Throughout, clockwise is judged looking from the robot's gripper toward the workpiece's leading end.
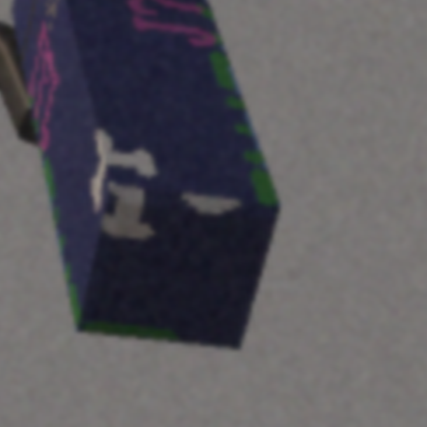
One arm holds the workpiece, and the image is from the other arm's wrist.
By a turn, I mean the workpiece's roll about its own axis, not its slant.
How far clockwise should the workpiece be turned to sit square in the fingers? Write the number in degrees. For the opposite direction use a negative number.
-16
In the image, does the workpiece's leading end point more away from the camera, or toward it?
Toward
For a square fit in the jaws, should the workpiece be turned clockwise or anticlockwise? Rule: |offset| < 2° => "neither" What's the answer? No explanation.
Anticlockwise
